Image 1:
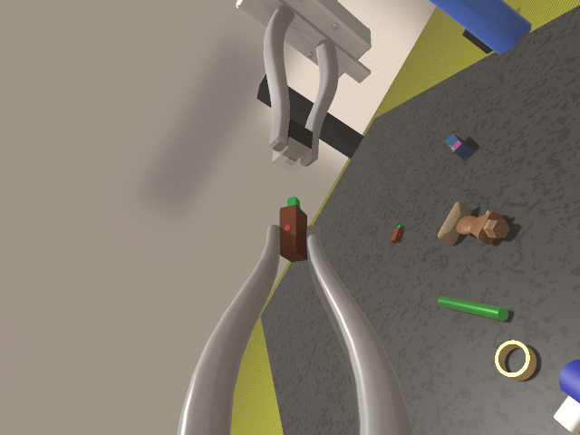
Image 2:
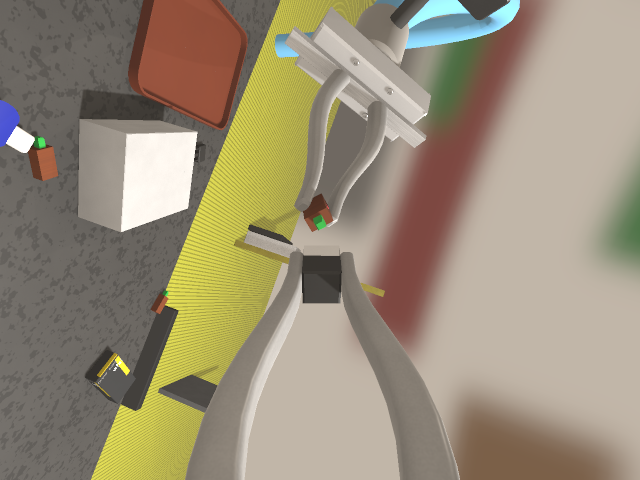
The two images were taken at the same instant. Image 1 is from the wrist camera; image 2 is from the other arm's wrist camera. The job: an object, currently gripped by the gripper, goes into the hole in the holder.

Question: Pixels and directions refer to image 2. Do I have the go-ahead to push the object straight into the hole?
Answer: Not yet. Swing the object's rear end 6° to the right, pivoting on its tip. Twist it 28° anticlockwise, as seen from its rear end. Shift the object 5.6 mm away from the viewer. Then push it straight in.

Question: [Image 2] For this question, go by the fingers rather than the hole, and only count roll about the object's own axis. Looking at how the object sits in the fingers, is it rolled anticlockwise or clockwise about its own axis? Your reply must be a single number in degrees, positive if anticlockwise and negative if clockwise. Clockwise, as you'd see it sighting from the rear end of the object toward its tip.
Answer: +26
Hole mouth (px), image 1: [291, 161]
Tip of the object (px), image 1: [293, 198]
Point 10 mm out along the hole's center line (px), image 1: [289, 175]
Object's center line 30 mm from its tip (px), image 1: [293, 250]
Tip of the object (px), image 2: [320, 225]
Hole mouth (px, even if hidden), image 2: [321, 260]
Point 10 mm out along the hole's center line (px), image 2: [321, 250]
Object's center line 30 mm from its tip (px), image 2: [315, 206]
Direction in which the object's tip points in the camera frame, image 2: [0.10, 0.44, -0.89]
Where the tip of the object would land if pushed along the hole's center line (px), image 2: [320, 250]
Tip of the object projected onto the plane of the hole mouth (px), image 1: [297, 157]
